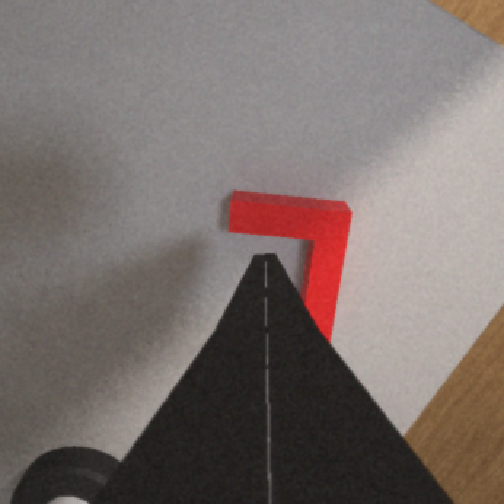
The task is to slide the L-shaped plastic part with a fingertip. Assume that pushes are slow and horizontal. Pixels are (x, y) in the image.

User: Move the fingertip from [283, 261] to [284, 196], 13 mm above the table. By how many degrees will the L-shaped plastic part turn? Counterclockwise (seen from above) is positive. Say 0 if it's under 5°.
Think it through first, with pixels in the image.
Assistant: In the image, it goes mostly up.
The center of mass is at [304, 251].
The push's line passes left of the center of mass.
Pushing up, left of the center of mass, turns it clockwise.
Answer: -12
